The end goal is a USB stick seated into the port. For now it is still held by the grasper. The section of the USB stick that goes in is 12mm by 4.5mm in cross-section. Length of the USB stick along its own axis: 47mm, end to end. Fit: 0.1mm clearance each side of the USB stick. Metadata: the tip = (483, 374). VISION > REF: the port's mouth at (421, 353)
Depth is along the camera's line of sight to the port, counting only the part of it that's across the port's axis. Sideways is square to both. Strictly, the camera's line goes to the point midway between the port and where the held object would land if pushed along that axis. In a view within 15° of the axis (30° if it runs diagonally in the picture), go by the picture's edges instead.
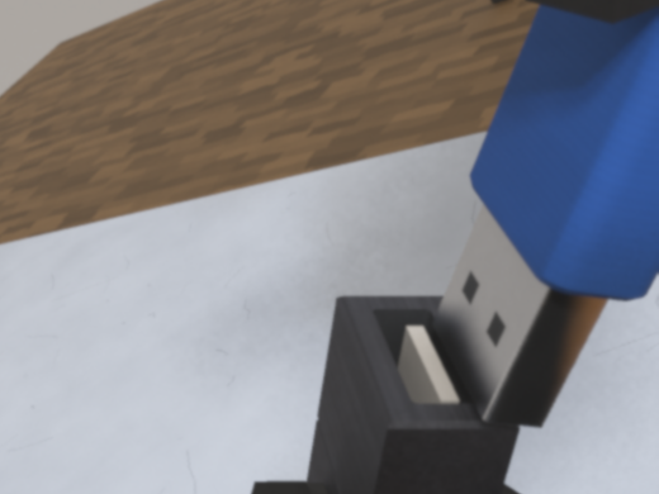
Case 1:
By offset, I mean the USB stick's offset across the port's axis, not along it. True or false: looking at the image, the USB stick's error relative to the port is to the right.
True
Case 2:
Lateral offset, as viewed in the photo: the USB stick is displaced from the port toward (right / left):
Right
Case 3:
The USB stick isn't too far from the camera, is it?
No, it isn't.
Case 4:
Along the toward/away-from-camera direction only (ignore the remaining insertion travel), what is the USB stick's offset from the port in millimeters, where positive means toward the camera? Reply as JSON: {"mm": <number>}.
{"mm": 1.7}
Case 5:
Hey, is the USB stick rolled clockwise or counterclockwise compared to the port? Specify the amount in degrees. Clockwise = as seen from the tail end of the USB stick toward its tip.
counterclockwise, 1°
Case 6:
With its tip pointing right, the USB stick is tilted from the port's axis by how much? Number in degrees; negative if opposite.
-9
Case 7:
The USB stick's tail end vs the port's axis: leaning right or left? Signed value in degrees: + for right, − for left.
9
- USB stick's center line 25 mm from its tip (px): (632, 58)
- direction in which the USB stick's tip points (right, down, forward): [-0.17, 0.83, 0.54]
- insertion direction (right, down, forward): [0.00, 0.84, 0.54]
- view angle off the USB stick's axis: 60°
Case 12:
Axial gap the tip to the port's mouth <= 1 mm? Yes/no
yes
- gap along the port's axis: 0.5 mm
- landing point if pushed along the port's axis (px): (481, 380)
